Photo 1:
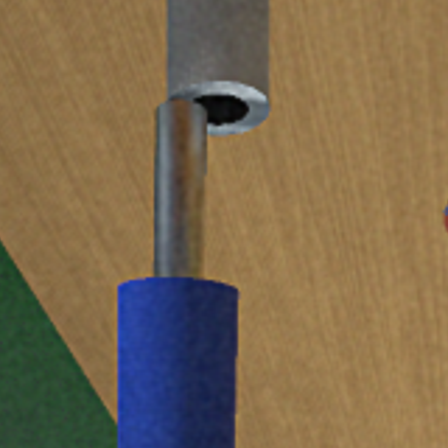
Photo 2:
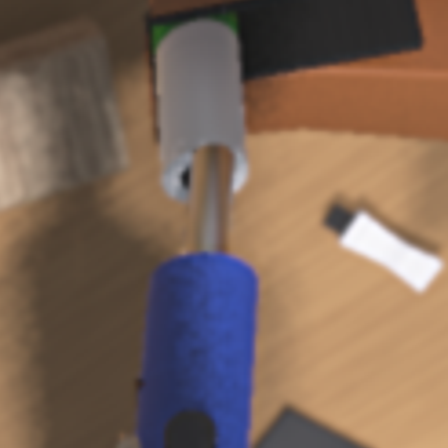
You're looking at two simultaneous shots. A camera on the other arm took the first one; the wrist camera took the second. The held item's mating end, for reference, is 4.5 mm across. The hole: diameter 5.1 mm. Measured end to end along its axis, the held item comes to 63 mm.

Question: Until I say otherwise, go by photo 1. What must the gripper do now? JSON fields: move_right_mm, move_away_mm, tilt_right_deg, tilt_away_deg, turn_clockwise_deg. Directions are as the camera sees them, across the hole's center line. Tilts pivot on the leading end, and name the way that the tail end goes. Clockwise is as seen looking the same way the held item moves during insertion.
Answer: {"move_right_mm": 3.2, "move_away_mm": 0.7, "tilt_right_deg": 1, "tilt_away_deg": -7, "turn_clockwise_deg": 0}
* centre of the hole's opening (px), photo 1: (218, 109)
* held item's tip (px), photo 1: (181, 109)
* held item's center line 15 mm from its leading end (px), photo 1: (178, 292)
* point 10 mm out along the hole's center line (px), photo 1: (218, 226)
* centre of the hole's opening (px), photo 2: (205, 176)
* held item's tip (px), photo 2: (212, 158)
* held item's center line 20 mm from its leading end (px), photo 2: (199, 331)
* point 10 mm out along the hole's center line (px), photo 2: (210, 258)
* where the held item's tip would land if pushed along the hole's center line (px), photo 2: (212, 154)
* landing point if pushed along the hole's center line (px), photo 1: (181, 105)
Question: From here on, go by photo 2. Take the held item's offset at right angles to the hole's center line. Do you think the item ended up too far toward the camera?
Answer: Yes
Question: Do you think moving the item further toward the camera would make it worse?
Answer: Yes
